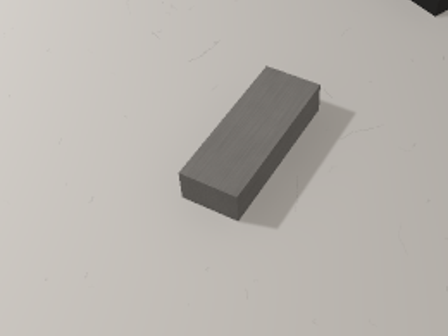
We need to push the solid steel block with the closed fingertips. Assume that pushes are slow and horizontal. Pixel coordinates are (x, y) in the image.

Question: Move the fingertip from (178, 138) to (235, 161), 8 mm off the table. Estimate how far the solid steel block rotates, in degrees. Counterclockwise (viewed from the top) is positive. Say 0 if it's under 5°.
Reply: 25
